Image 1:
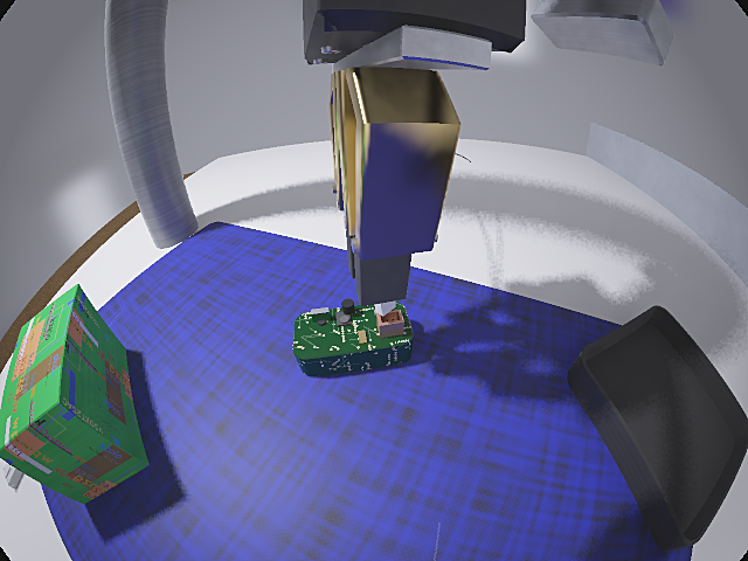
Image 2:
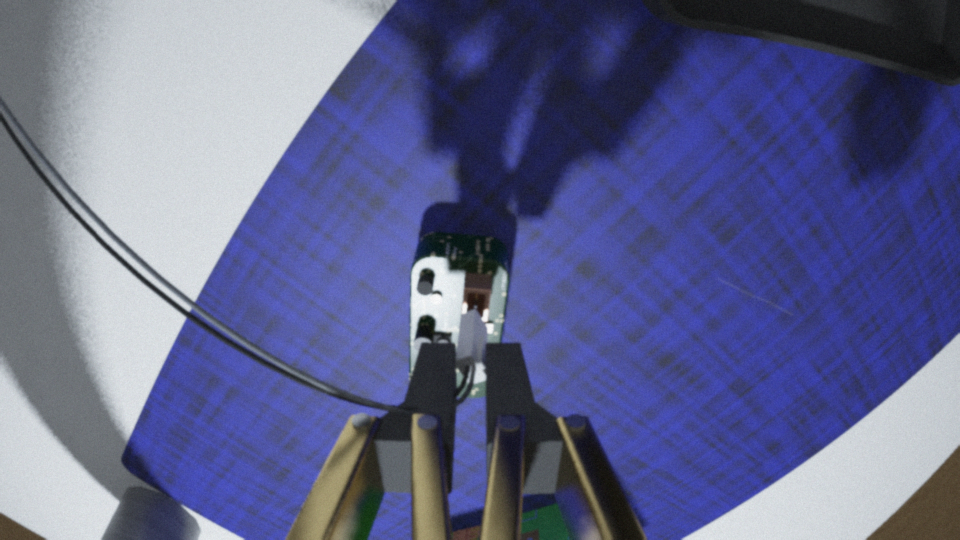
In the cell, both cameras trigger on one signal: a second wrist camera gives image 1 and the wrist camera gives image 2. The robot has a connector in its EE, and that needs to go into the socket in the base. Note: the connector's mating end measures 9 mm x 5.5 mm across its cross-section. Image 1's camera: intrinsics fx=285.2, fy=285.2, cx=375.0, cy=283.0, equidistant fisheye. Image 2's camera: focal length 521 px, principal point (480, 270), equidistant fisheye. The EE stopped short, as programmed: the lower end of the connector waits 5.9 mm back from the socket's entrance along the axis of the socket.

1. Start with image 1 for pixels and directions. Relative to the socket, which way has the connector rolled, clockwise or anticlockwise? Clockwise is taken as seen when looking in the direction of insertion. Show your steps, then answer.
Across its tip, its midline runs from (379, 314) to (392, 304)
Matched to the socket, that would run from (376, 311) to (395, 307)
So it's rolled about 32° anticlockwise
Answer: anticlockwise
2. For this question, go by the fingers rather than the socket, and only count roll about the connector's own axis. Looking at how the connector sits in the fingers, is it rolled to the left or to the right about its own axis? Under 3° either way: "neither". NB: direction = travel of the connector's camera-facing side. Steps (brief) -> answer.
Across its tip, its midline runs from (379, 314) to (392, 304)
Square in the fingers, that would run from (377, 311) to (394, 306)
So it's rolled about 27° to the right
Answer: right
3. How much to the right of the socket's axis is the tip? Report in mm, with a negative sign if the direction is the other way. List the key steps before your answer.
Tip at (385, 309), socket at (390, 317)
Gap along the axis ≈ 5.9 mm
Pushed straight in, it lands at (386, 317)
Its miss has a component of 3.8 px to the left
Scale that way ≈ 2.0 px/mm
Offset = 3.8 / 2.0 = 1.9 mm
Answer: -1.9
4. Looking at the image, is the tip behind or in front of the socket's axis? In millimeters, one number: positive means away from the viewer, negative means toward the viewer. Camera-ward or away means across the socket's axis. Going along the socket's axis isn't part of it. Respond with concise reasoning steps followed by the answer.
Image 1: tip at (385, 309), socket at (390, 317)
Image 2: tip at (474, 321), socket at (475, 305)
Let g be the gap along the axis, d the offset away from image 1's camera, and s the offset to the right in image 1
s ≈ -1.9 mm
In image 1 it looks 3.8 mm out along the axis: 0.69 g + 0.73 d + 0.01 s = 3.8
In image 2 it looks -0.2 mm across the axis (right is positive): -0.97 d + 0.22 s = -0.2
Solving: g = 5.8 mm, d = -0.2 mm
Answer: -0.2
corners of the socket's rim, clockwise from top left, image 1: (379, 314), (398, 311), (400, 319), (381, 322)
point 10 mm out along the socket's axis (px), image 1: (389, 302)
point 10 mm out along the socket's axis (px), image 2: (474, 324)
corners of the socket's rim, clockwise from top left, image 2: (467, 292), (486, 294), (483, 318), (465, 316)
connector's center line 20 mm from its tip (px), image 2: (470, 365)
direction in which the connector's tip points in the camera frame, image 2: [0.05, -0.56, 0.83]
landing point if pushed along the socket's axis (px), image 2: (475, 310)
